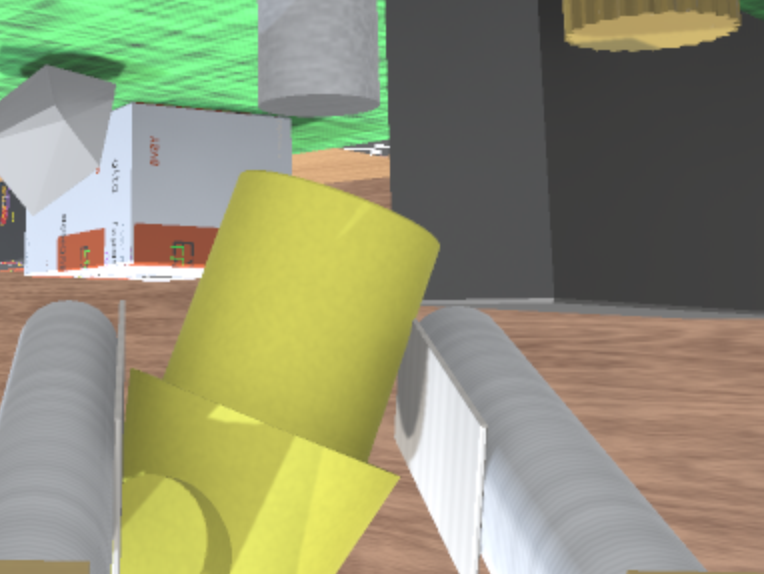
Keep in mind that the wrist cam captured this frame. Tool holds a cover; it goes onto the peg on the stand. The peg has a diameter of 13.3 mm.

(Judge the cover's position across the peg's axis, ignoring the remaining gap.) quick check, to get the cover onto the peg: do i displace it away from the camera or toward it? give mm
toward the camera, 2.2 mm
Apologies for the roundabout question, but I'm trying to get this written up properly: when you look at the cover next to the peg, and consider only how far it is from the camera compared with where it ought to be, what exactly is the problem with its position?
It's too far from the camera
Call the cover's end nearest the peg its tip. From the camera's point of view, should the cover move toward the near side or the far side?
Toward the near side.
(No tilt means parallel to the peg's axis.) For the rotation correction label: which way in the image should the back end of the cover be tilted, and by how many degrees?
Right, 20.3°
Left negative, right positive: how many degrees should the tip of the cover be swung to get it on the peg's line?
-20.3°
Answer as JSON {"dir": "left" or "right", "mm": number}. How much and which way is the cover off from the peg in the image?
{"dir": "right", "mm": 1.9}
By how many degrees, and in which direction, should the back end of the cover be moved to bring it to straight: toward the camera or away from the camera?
4.3°, away from the camera
